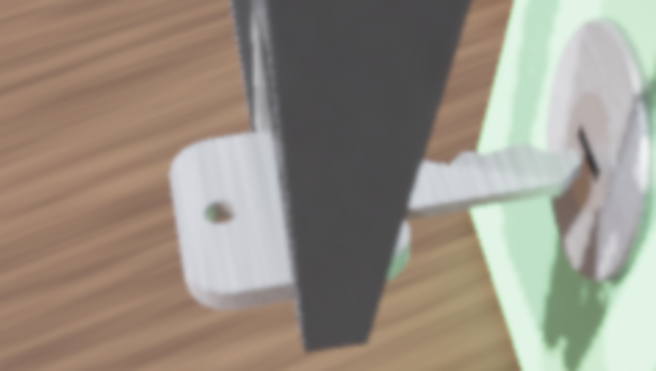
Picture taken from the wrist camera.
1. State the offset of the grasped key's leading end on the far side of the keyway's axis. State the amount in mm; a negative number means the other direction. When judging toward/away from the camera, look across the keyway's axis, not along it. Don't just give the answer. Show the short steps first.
Tip at [577, 161], keyway at [588, 153]
Gap along the axis ≈ 1.4 mm
Pushed straight in, it lands at [588, 160]
Its miss has a component of 0.8 px away from the camera
Scale that way ≈ 3.28 px/mm
Offset = 0.8 / 3.28 = 0.2 mm
Answer: 0.2
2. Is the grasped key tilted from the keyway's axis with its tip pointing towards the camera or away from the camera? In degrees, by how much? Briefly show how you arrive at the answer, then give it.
If it were straight, the grasped key would be seen about 69° from end-on
It's seen about 75° from end-on
Its back end leans 75 - 69 = 6° away from the camera, so its tip points towards the camera
Answer: Towards, 6 deg
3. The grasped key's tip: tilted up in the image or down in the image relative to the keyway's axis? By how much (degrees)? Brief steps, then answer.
Tip at [577, 161]
30 mm back along its center line: [323, 204]
If it were straight, that would be at [324, 180]
The difference has a component of 24.5 px down in the image
At about 8.92 px/mm, that's 24.5 / 8.92 = 2.7 mm
Its back end leans asin(2.7 / 30) = 5° that way, so its tip points up in the image
Answer: Up, 5 deg
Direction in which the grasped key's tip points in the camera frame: [0.98, -0.17, 0.03]
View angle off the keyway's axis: 68 deg
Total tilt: 8 deg
